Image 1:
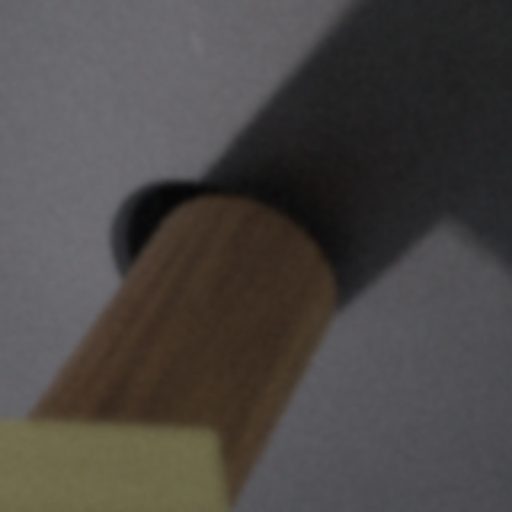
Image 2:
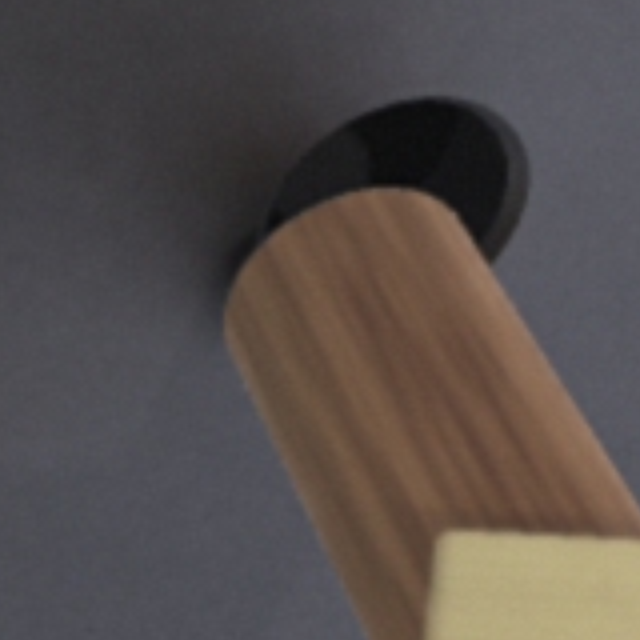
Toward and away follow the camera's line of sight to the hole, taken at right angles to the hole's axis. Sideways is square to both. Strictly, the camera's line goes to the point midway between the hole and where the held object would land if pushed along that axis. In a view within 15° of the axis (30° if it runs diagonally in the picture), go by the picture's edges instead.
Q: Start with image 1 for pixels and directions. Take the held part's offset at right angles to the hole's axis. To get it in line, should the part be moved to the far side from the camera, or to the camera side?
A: To the far side from the camera, 3 mm.

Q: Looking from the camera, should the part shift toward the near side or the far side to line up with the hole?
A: Far side

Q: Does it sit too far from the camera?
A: No.

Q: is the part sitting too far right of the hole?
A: yes
